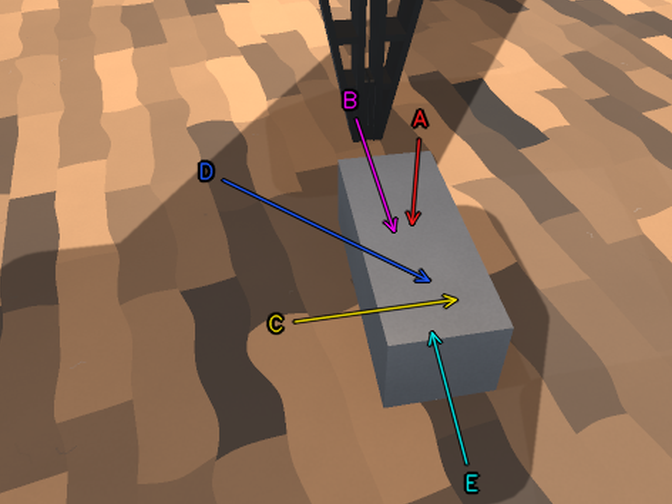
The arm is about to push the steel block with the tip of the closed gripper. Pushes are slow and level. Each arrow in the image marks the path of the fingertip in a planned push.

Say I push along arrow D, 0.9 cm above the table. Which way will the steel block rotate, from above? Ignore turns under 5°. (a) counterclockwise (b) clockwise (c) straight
b
